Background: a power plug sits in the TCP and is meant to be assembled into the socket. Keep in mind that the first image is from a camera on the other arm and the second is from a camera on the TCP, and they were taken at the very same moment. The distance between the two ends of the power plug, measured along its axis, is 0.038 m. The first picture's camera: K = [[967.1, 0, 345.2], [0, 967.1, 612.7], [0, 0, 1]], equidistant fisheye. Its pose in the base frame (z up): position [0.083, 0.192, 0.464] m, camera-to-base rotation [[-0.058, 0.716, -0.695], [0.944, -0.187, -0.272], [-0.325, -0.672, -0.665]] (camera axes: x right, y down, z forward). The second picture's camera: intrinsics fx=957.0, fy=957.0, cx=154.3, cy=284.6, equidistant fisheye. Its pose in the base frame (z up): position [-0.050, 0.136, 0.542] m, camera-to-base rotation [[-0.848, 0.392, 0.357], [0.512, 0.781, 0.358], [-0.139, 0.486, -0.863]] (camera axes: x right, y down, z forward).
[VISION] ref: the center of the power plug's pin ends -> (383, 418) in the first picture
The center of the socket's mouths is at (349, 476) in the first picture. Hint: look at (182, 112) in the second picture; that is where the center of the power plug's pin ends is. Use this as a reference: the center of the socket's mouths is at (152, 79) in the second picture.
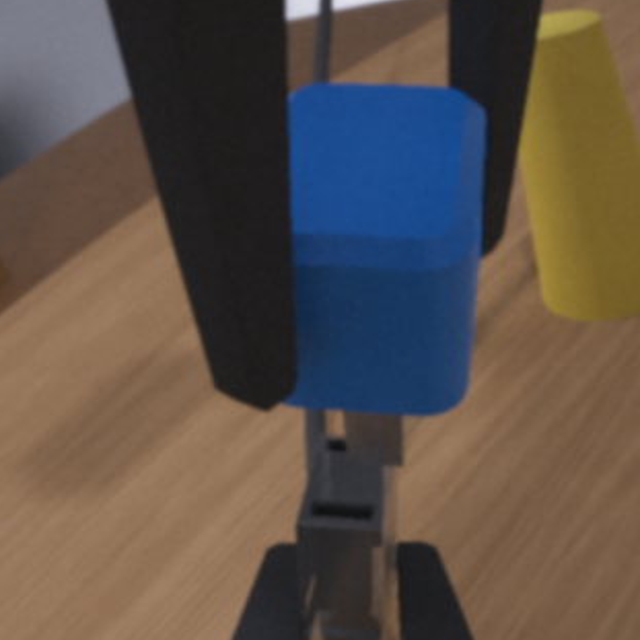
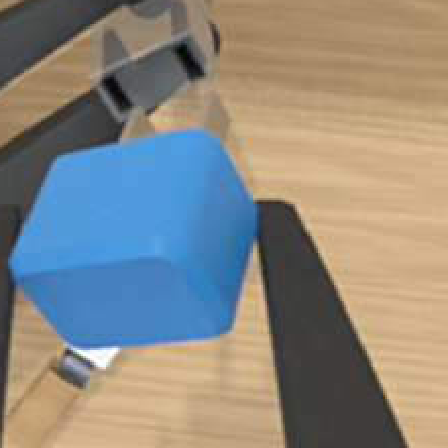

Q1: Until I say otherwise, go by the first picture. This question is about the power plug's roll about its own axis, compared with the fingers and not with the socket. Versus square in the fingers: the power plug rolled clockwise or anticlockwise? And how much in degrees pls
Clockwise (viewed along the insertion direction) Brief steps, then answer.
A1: Across its tip, its midline runs from (356, 416) to (410, 420)
Square in the fingers, that would run from (361, 407) to (405, 429)
So it's rolled about 27° anticlockwise
So: Anticlockwise, 27 deg
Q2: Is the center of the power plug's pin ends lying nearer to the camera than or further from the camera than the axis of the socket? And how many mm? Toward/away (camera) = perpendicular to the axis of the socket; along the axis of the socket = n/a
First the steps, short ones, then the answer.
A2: The first picture: tip at (383, 418), socket at (349, 476)
The second picture: tip at (182, 112), socket at (152, 79)
Let g be the gap along the axis, d the offset away from the first picture's camera, and s the offset to the right in the first picture
s ≈ 4.0 mm
In the first picture it looks 6.9 mm out along the axis: 0.79 g + 0.61 d - 0.01 s = 6.9
In the second picture it looks 5.4 mm out along the axis: 0.54 g - 0.45 d + 0.71 s = 5.4
Solving: g = 6.8 mm, d = 2.5 mm
So: Further, 2.5 mm
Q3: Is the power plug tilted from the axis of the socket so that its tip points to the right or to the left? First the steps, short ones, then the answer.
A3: Tip at (383, 418)
30 mm back along its center line: (370, 221)
If it were straight, that would be at (386, 177)
The difference has a component of 16.4 px to the left
At about 10.29 px/mm, that's 16.4 / 10.29 = 1.6 mm
Its rear end leans asin(1.6 / 30) = 3° that way, so its tip points to the right
So: Right
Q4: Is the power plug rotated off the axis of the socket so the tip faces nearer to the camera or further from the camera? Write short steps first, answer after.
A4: If it were straight, the power plug would be seen about 56° from end-on
It's seen about 39° from end-on
Its rear end leans 56 - 39 = 17° nearer to the camera, so its tip points further from the camera
So: Further
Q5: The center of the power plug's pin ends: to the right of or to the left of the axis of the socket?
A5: Right
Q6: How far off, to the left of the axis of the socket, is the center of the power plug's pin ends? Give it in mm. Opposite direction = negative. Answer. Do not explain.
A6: -4.0
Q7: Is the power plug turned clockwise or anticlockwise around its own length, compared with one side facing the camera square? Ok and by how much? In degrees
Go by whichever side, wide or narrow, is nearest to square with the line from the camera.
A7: Clockwise, 10 deg
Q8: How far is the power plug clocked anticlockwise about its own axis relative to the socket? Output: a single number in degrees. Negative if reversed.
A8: -1
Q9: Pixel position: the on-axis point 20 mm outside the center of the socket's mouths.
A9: (348, 331)
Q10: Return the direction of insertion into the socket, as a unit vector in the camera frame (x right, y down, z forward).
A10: [0.01, 0.70, 0.72]
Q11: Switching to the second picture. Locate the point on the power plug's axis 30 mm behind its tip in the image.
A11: (132, 258)
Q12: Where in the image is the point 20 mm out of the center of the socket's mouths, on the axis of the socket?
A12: (156, 155)
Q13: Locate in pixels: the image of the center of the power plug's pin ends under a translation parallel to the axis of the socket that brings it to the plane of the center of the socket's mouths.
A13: (180, 88)
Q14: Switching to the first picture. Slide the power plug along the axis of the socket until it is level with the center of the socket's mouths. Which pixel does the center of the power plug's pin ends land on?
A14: (382, 464)
